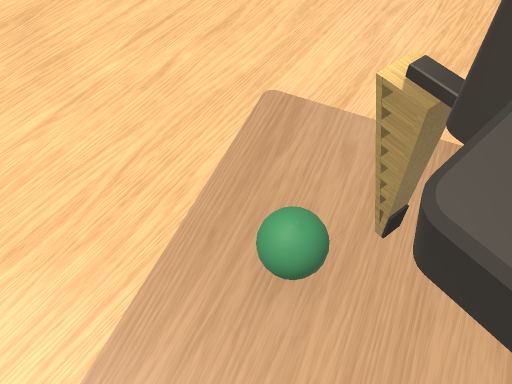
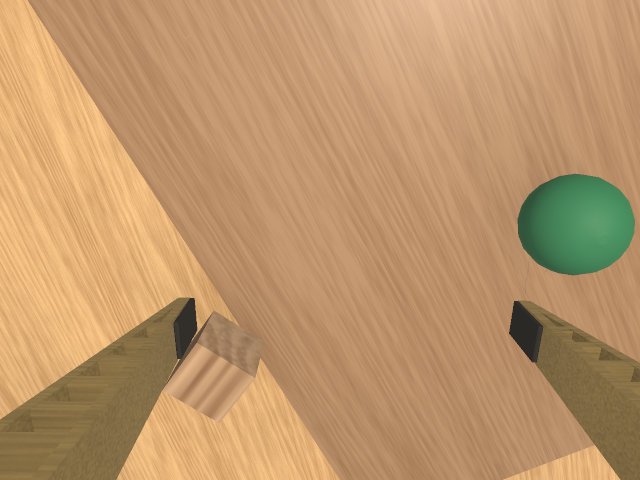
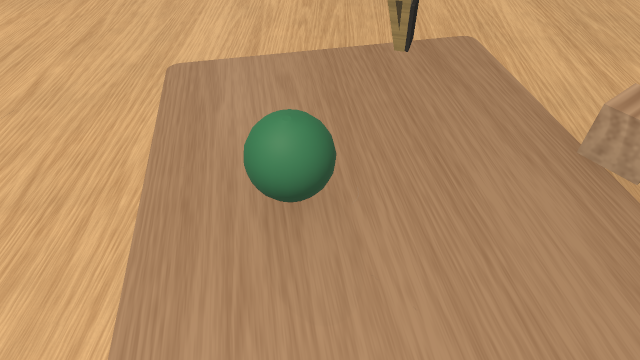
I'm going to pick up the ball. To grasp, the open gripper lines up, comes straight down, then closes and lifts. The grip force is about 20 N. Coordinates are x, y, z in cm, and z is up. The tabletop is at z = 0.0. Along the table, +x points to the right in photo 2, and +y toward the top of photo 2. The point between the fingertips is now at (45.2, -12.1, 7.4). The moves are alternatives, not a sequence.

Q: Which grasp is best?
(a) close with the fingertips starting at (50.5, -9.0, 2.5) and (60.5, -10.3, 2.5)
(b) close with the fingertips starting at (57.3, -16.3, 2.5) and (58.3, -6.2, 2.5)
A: (a)

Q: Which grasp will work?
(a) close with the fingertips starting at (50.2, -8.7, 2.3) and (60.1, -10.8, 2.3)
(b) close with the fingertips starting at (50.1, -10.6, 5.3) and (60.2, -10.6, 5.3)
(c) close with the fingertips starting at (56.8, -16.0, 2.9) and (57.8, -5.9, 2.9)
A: (a)

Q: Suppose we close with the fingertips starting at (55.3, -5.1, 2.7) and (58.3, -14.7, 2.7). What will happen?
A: It slips out as the fingers close.
